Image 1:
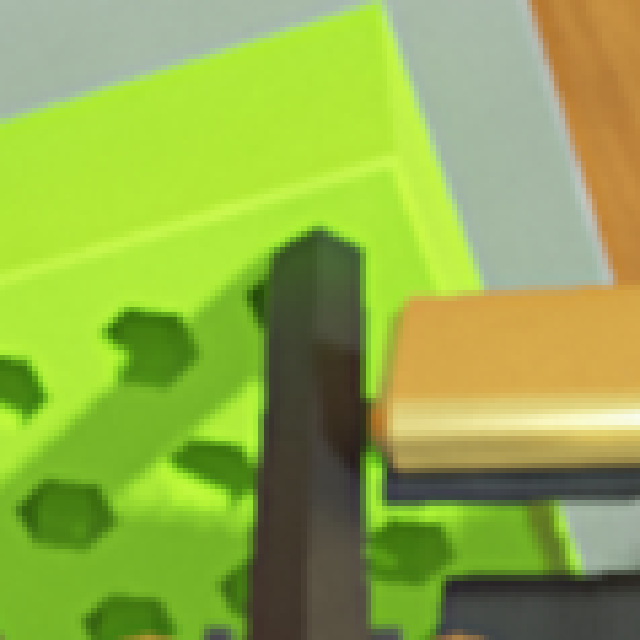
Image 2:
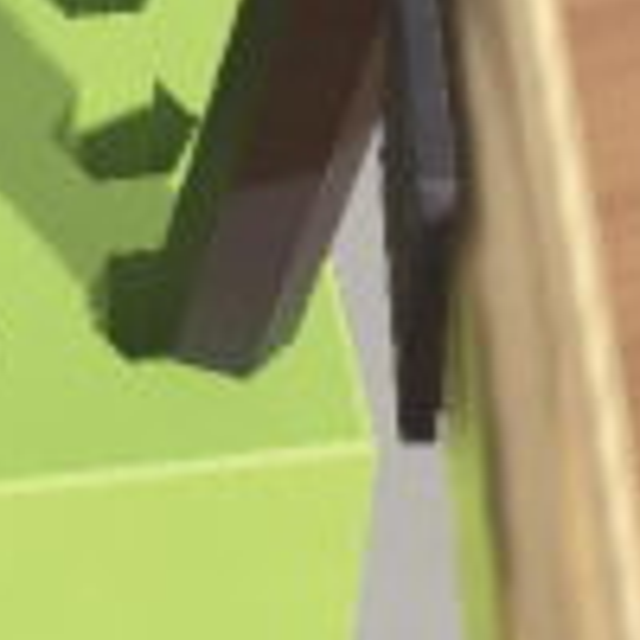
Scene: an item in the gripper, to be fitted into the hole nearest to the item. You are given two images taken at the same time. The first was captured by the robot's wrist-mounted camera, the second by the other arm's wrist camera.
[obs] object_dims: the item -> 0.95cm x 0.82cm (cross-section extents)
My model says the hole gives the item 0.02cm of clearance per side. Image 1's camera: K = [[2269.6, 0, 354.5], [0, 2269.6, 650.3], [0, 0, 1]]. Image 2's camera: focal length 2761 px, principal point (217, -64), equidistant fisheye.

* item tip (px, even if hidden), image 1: (319, 271)
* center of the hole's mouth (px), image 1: (300, 302)
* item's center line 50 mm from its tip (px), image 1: (309, 585)
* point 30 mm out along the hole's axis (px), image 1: (310, 530)
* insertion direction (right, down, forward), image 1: [-0.04, -0.71, 0.70]
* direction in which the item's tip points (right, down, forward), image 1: [0.00, -0.57, 0.82]
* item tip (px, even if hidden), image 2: (217, 325)
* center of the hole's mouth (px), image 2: (157, 303)
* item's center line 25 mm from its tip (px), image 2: (315, 48)
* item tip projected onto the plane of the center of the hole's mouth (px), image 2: (217, 334)
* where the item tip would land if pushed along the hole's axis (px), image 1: (318, 265)
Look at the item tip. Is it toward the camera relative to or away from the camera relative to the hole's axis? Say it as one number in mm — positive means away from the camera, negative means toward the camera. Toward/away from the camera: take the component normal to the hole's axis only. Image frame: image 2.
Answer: -2.2
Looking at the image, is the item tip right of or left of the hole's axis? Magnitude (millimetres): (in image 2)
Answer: right, 3.7 mm
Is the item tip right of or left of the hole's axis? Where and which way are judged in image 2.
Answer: right
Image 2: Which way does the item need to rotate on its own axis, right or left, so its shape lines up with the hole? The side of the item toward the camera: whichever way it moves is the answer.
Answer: right
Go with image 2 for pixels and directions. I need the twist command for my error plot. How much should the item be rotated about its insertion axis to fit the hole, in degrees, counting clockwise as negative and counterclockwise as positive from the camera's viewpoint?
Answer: 18°
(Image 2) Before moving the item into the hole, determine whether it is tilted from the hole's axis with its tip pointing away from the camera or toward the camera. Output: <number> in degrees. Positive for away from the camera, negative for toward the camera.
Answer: -1
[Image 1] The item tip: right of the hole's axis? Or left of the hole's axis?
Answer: right
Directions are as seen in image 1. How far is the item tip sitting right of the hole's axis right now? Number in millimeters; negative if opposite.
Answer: 1.8
